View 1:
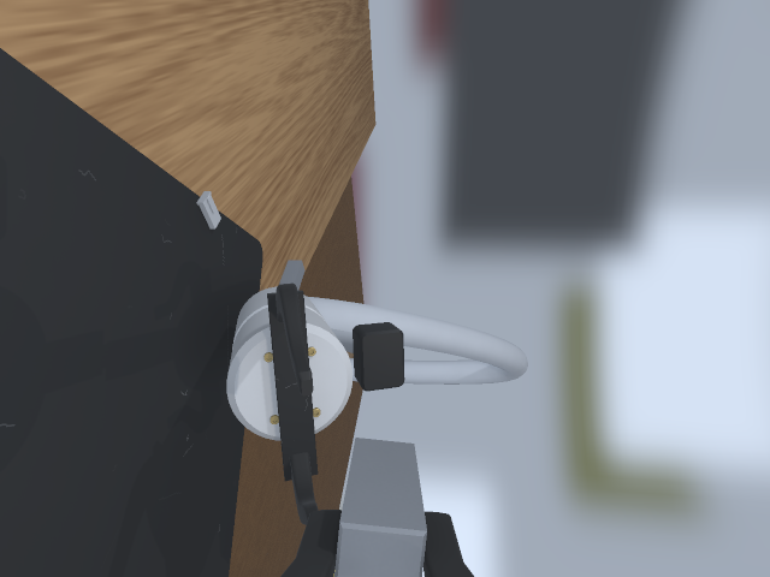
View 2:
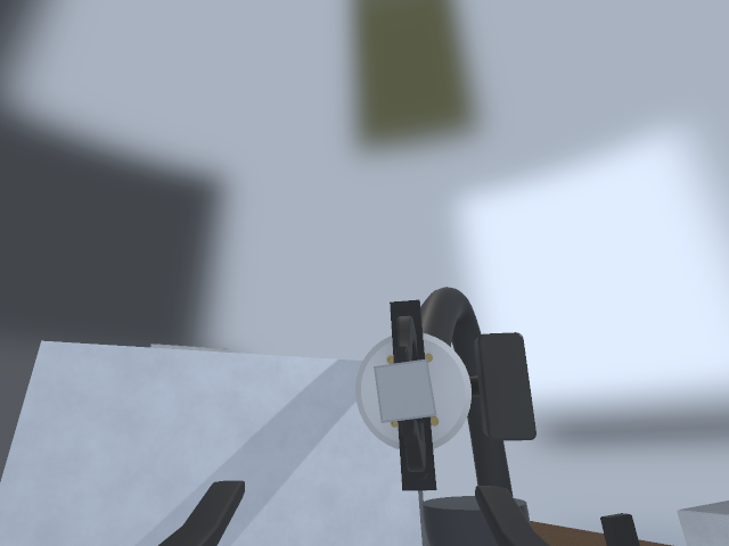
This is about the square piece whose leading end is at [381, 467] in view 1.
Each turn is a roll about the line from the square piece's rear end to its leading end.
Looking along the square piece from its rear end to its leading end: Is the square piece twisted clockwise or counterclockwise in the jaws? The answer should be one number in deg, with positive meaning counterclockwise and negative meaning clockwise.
-4.7
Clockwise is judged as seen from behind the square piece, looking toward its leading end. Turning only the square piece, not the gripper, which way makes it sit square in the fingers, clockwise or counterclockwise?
counterclockwise
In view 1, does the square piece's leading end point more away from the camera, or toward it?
away
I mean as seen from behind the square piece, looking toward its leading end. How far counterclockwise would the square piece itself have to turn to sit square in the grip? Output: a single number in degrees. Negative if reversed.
4.7
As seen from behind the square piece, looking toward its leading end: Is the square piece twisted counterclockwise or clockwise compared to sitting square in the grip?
clockwise
